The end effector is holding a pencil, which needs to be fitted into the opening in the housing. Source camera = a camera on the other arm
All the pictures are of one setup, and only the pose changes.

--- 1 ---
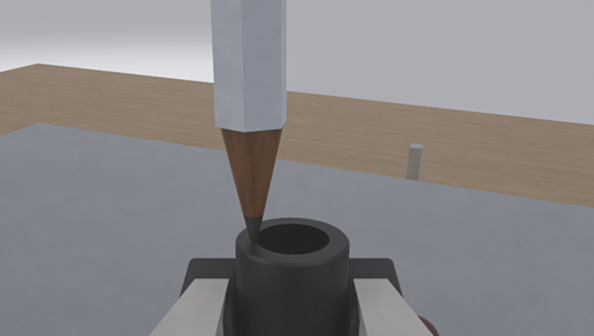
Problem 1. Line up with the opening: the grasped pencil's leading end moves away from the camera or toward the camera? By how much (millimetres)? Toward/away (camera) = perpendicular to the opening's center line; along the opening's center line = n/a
Away, 1 mm

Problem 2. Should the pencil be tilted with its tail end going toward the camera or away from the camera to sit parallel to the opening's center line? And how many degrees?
0 deg

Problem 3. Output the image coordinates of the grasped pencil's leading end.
[253, 240]

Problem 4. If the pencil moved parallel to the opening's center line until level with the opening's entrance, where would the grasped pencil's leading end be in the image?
[253, 241]

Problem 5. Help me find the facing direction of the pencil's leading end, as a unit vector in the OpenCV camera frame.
[0.00, 0.96, 0.29]

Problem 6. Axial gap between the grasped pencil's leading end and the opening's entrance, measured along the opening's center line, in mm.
0 mm

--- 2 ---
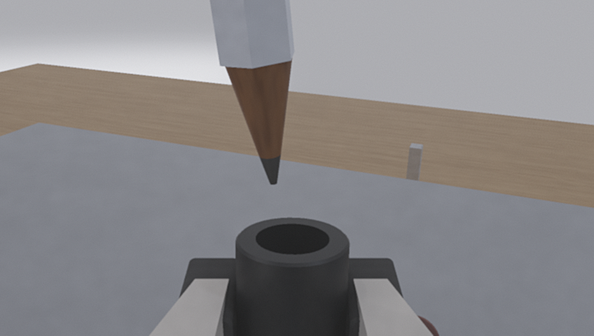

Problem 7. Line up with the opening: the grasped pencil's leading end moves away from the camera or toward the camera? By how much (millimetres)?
Away, 3 mm

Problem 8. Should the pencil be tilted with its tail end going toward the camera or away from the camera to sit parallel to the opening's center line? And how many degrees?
Away, 6 deg

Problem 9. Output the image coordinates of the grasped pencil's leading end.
[273, 183]

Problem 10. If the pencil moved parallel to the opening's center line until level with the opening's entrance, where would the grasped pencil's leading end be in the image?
[273, 245]

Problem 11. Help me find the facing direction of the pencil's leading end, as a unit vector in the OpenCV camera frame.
[0.10, 0.91, 0.39]

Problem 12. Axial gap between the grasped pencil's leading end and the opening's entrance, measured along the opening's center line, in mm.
10 mm

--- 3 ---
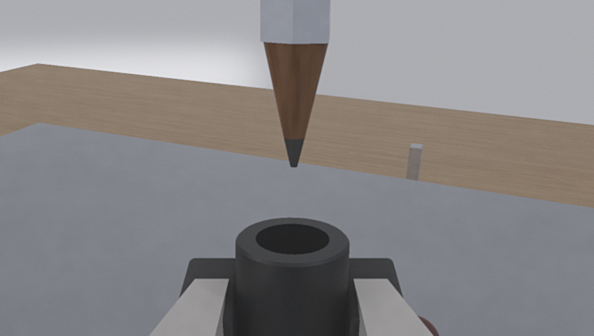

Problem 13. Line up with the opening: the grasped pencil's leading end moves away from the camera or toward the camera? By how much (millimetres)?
0 mm

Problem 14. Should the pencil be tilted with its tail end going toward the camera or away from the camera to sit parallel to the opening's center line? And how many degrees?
0 deg

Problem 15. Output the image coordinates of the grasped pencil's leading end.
[293, 166]

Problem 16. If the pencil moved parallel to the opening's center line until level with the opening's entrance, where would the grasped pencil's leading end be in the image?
[292, 238]

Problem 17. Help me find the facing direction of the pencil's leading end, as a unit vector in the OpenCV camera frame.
[-0.01, 0.96, 0.29]

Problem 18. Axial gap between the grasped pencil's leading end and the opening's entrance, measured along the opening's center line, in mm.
11 mm

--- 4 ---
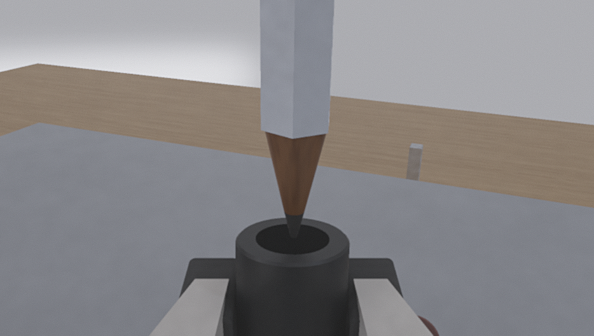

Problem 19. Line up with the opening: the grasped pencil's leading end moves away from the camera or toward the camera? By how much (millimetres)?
0 mm

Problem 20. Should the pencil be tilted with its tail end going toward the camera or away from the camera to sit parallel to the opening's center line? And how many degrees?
Away, 7 deg

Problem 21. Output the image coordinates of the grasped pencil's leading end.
[293, 236]

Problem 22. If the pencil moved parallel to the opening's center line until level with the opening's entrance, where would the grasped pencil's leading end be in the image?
[293, 237]

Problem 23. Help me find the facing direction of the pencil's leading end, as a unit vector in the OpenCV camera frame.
[-0.01, 0.91, 0.40]

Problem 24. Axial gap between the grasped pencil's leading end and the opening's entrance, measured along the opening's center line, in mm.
0 mm

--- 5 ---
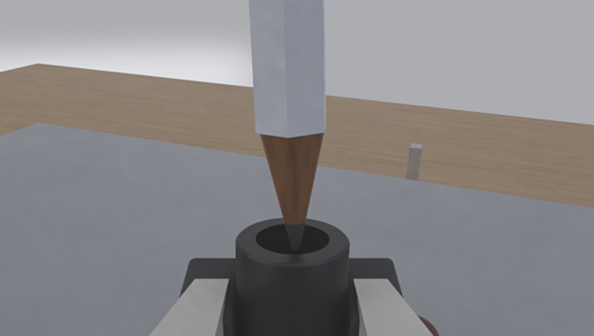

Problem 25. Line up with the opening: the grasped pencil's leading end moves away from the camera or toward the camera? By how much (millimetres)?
Away, 4 mm

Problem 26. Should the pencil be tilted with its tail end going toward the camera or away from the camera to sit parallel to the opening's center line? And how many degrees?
0 deg

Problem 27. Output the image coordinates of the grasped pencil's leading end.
[295, 248]

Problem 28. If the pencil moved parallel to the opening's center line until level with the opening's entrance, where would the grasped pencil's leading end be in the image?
[295, 249]

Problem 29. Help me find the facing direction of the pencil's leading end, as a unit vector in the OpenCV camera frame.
[0.03, 0.96, 0.29]

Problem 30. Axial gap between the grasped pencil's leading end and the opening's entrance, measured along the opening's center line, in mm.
0 mm

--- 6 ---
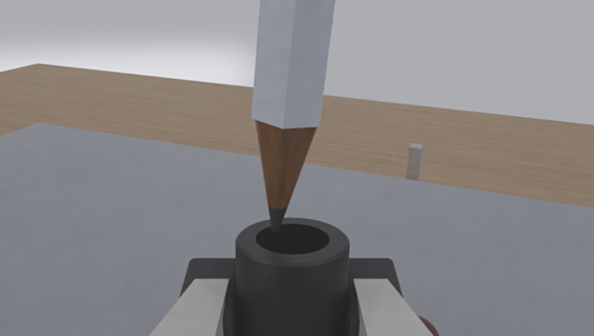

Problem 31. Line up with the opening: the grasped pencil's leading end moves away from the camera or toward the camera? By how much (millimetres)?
Away, 1 mm

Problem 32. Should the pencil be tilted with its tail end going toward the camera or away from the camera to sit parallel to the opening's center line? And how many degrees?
Away, 6 deg

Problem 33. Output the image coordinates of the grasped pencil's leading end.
[275, 230]

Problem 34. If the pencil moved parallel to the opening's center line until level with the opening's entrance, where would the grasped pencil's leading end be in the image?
[275, 240]

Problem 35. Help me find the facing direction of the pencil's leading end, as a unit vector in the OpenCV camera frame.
[-0.10, 0.92, 0.39]

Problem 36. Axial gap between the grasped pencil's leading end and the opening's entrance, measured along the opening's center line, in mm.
2 mm

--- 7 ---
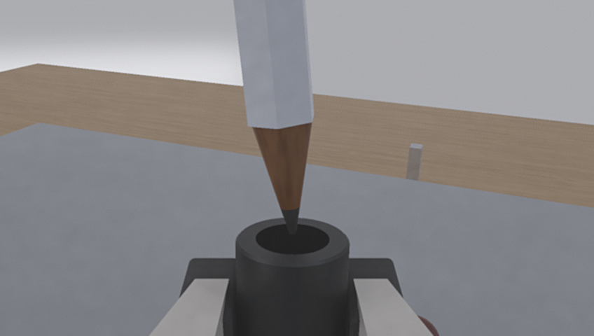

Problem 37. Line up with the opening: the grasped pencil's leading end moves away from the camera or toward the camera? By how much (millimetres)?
Toward, 2 mm

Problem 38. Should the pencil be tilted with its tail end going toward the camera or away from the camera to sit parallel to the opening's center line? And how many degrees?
Away, 1 deg

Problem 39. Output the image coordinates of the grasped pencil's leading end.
[292, 232]

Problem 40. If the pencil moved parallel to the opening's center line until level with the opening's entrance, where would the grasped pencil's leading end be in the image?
[292, 234]

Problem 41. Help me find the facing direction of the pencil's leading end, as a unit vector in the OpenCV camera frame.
[0.09, 0.95, 0.30]

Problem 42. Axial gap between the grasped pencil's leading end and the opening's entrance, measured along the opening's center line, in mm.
0 mm

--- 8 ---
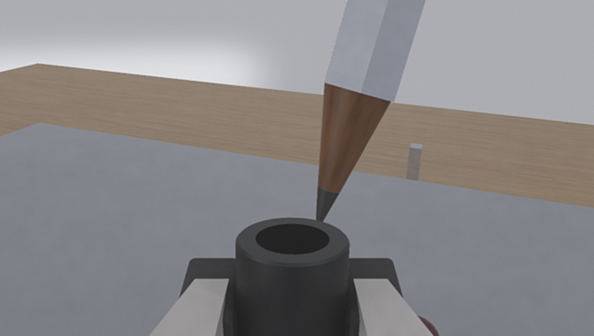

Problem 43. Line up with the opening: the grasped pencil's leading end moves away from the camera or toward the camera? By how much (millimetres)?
Away, 8 mm

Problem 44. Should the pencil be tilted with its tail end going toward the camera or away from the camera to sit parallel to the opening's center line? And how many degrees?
Toward, 7 deg

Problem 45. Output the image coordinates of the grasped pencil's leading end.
[319, 220]

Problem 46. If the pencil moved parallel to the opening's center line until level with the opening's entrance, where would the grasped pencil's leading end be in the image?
[318, 261]

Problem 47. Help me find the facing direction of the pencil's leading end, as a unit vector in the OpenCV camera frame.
[-0.27, 0.95, 0.17]

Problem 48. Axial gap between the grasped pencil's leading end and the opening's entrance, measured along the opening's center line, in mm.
6 mm
